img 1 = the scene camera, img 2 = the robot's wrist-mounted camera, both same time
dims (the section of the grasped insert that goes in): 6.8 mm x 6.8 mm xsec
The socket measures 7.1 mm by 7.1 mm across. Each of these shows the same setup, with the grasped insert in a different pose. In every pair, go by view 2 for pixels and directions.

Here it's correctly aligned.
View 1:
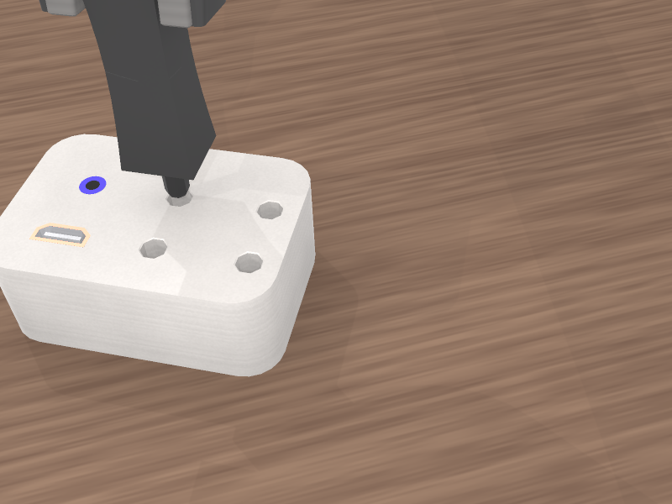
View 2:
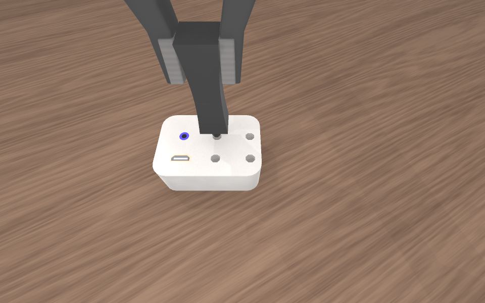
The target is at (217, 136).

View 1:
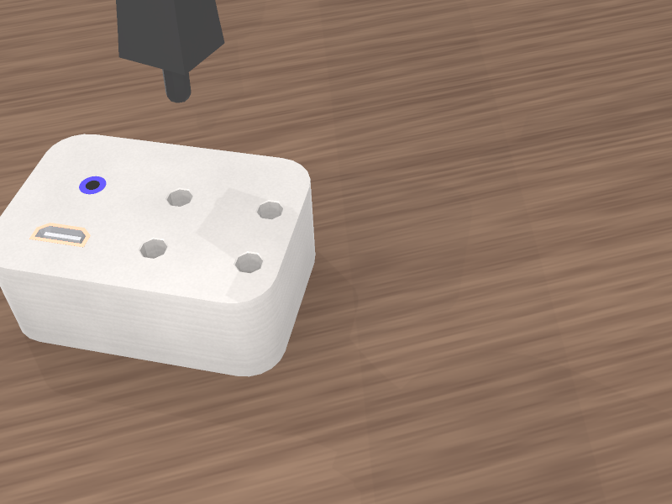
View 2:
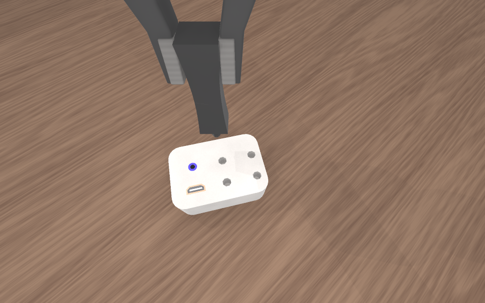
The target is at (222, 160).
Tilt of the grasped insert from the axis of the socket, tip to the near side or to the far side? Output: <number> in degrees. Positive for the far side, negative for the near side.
-5
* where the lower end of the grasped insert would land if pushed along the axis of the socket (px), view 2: (219, 148)
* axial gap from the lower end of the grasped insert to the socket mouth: 26.7 mm

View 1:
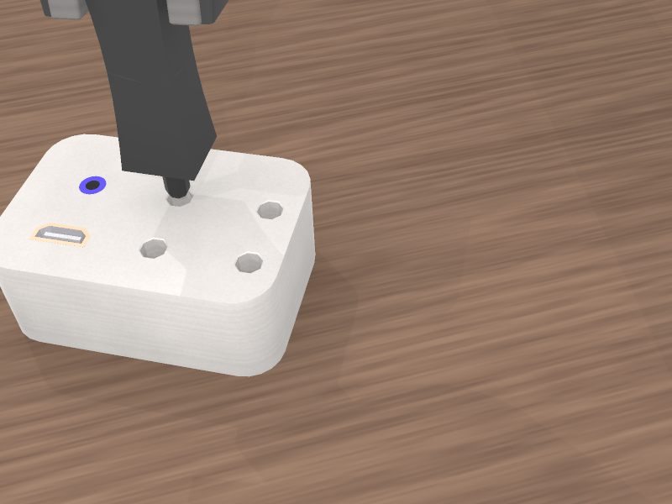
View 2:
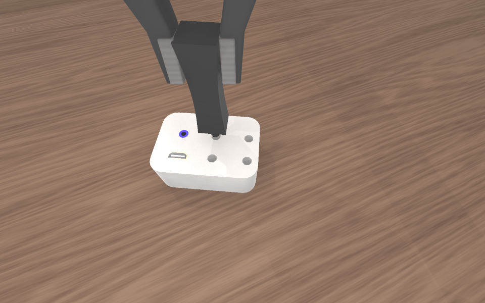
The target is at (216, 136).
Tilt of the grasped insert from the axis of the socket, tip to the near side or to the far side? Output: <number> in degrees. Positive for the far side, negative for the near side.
0
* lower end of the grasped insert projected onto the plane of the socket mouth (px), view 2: (216, 135)
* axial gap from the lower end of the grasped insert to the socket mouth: 1.8 mm

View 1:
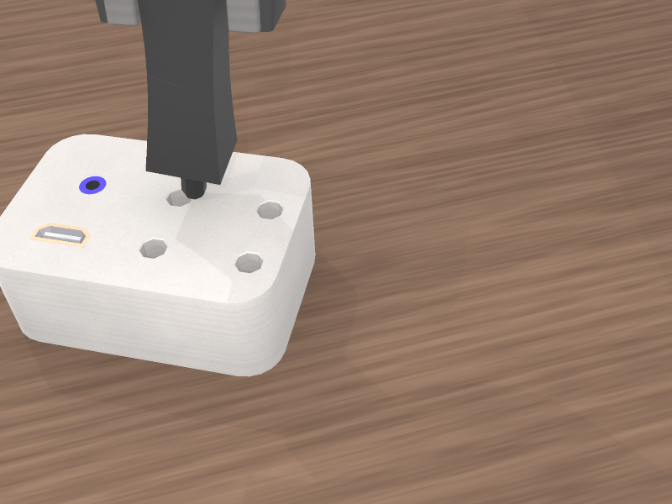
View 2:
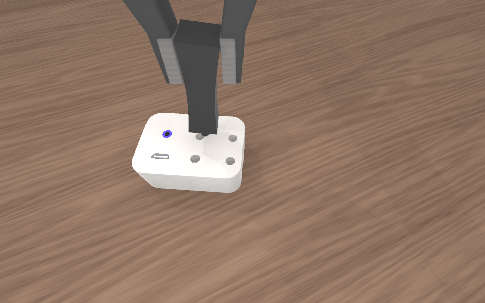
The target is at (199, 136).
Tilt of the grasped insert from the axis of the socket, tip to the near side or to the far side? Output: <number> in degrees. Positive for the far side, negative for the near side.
3
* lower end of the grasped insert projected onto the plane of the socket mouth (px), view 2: (205, 134)
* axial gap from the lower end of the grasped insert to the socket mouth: 0.8 mm

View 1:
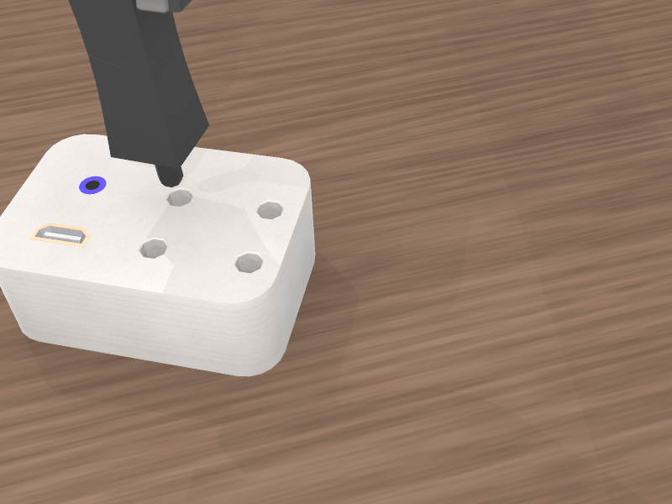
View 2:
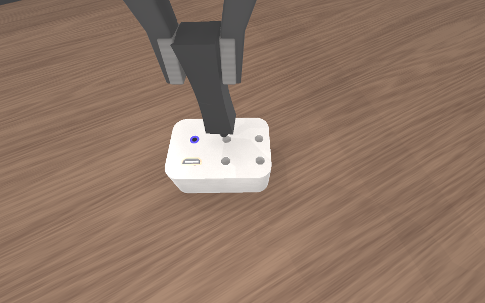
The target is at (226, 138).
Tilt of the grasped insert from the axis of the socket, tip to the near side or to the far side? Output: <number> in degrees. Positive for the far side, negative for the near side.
-1
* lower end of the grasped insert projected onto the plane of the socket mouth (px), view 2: (224, 138)
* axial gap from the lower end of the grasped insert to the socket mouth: 5.6 mm

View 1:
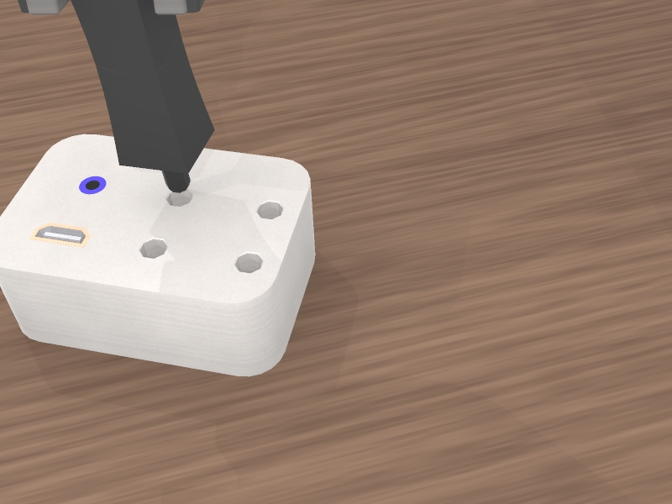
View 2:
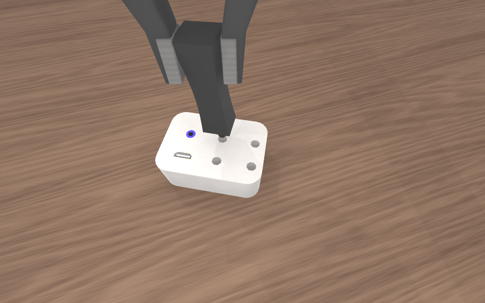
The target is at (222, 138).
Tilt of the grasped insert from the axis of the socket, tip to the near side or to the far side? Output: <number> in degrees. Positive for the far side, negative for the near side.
-1
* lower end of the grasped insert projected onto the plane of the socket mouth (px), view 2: (222, 136)
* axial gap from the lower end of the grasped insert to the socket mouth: 2.5 mm
